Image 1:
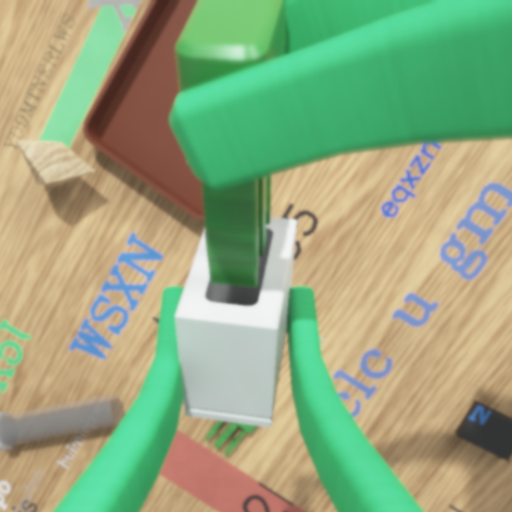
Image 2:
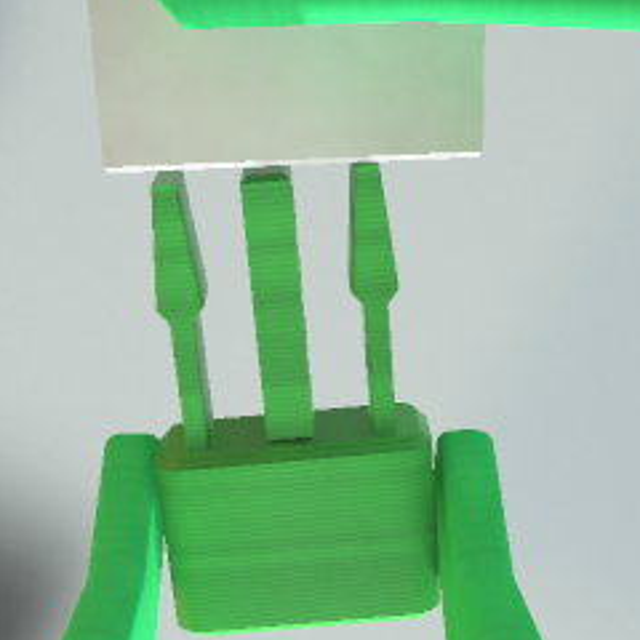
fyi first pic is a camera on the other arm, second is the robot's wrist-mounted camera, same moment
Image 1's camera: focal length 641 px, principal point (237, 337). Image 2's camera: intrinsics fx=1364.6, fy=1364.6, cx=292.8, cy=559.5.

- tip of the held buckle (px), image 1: (241, 248)
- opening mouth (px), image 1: (240, 262)
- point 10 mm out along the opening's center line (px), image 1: (240, 213)
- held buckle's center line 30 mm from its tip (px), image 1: (236, 77)
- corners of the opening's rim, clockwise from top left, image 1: (226, 223), (274, 228), (257, 307), (202, 301)
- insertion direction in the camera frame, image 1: [0.00, 0.69, 0.72]
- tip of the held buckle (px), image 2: (265, 167)
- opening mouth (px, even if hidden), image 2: (293, 151)
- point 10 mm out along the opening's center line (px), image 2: (298, 277)
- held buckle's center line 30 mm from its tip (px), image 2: (299, 513)
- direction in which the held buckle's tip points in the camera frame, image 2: [-0.09, -0.90, -0.42]
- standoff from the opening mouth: 0.001 m
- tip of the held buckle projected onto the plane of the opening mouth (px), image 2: (264, 151)
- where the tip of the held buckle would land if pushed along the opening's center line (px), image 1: (241, 254)
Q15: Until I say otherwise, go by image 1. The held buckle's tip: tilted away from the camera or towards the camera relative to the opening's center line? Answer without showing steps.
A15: away
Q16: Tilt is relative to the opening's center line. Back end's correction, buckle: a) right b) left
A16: a
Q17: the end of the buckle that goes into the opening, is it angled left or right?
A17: right
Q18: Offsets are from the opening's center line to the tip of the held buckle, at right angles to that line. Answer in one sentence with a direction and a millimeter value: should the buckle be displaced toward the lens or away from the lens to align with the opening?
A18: It should be displaced 2 mm toward the lens.
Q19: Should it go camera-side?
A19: Yes.
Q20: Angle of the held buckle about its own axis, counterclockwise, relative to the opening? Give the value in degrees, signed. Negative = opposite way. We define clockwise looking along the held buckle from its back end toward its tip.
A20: 0
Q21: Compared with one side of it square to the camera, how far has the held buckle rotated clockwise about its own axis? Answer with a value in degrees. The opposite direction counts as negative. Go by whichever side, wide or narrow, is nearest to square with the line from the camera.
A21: 10
